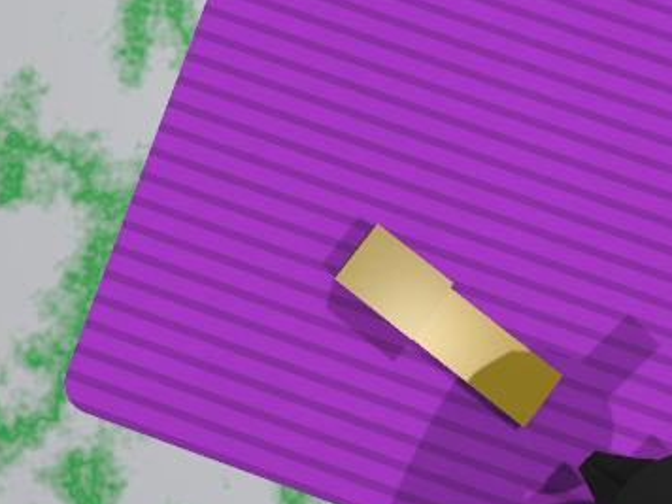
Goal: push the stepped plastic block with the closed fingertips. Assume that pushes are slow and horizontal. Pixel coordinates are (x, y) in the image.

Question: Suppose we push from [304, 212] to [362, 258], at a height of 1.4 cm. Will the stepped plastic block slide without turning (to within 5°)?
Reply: Yes.
